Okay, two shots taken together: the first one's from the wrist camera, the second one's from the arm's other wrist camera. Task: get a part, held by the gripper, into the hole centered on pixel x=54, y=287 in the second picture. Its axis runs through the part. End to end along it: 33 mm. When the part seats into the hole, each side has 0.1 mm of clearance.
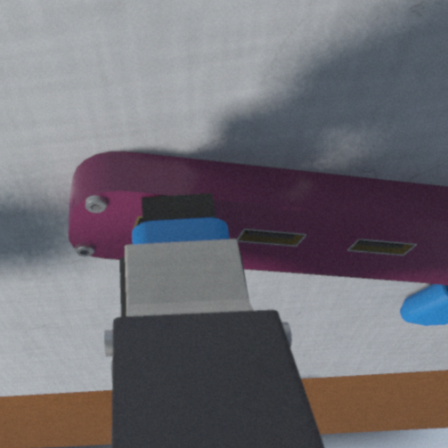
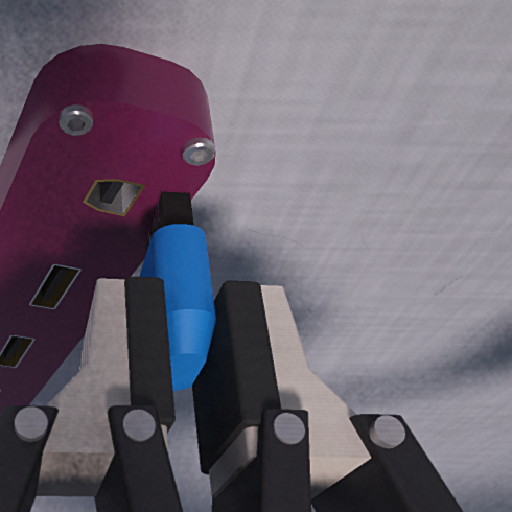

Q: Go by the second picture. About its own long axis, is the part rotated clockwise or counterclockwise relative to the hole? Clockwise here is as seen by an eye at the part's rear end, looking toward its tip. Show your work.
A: Across its tip, its midline runs from (152, 219) to (179, 220)
Matched to the hole, that would run from (153, 217) to (178, 222)
So it's rolled about 14° counterclockwise
Answer: Counterclockwise
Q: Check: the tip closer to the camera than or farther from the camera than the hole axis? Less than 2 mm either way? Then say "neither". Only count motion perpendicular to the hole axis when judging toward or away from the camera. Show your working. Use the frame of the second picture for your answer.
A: The second picture: tip at (166, 220), hole at (54, 287)
The first picture: tip at (176, 201), hole at (271, 237)
Let g be the gap along the axis, d the offset away from the second picture's camera, and s the offset to the right in the second picture
s ≈ 24.1 mm
In the second picture it looks -13.5 mm out along the axis: 0.86 g + 0.52 d - 0.05 s = -13.5
In the first picture it looks -20.9 mm across the axis (right is positive): 0.99 d + 0.13 s = -20.9
Solving: g = 0.4 mm, d = -24.3 mm
Answer: Closer
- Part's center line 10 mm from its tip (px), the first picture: (179, 233)
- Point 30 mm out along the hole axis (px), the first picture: (291, 335)
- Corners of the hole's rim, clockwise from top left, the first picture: (244, 229), (305, 234), (295, 245), (237, 240)
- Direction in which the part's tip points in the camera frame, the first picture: [-0.02, -0.86, 0.52]
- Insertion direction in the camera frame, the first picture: [-0.02, -0.86, 0.52]
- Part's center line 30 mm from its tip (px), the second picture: (178, 359)
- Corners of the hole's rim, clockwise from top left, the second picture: (54, 265), (79, 269), (53, 308), (30, 304)
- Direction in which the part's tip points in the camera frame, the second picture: [-0.02, -0.86, 0.52]
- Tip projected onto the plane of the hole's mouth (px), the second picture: (166, 219)
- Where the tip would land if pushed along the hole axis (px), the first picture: (176, 200)
